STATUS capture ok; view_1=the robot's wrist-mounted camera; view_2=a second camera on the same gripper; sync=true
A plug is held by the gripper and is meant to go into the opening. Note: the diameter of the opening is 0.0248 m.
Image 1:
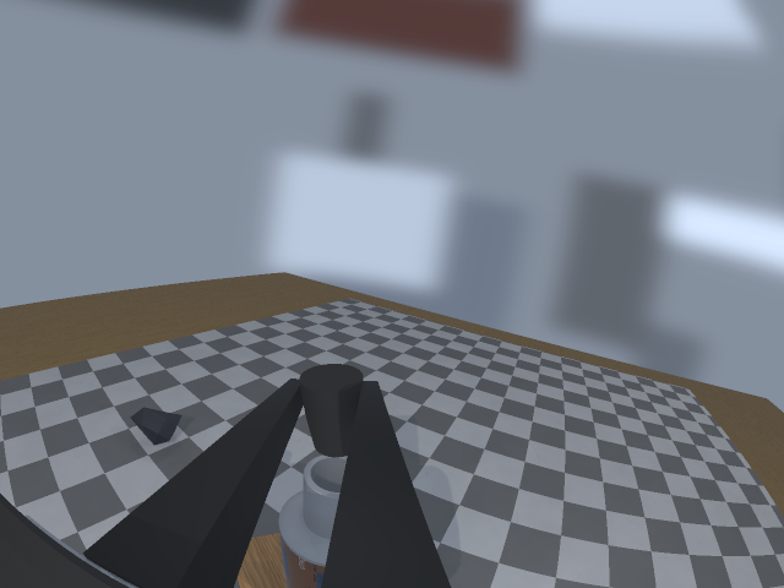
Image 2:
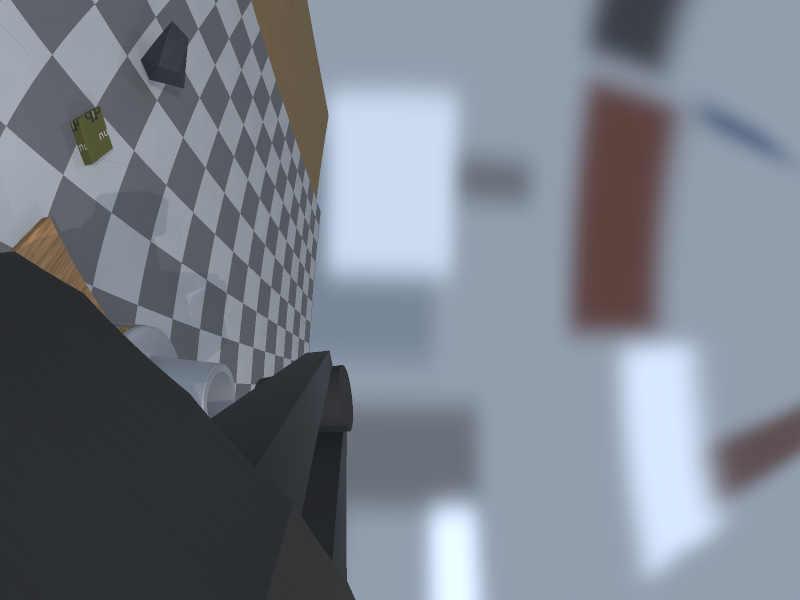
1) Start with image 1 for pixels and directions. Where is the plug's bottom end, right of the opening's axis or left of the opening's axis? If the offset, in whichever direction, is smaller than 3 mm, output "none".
none
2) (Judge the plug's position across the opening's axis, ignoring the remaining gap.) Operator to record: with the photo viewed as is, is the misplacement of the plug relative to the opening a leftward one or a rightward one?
Leftward
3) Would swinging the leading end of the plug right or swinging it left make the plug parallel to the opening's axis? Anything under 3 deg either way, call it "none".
left
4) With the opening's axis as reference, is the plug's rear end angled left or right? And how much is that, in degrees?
left, 9 deg
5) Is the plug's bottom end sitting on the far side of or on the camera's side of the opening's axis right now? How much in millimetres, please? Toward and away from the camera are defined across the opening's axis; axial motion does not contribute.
0.0 mm
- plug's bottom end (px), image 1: (336, 443)
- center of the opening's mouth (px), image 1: (336, 474)
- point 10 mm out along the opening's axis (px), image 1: (337, 459)
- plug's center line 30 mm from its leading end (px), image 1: (331, 385)
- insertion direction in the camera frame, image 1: [-0.15, 0.97, 0.20]
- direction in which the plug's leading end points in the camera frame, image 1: [0.00, 0.98, 0.20]
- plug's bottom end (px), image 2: (264, 403)
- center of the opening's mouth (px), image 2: (220, 400)
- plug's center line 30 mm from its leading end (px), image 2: (336, 399)
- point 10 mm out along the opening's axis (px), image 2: (242, 403)
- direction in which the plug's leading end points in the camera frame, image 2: [-0.99, 0.13, 0.03]
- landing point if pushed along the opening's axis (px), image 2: (220, 398)
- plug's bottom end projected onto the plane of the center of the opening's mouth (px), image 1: (334, 474)
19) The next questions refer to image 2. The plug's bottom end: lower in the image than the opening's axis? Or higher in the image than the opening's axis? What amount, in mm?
higher, 0.8 mm
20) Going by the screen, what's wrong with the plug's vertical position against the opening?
It's high
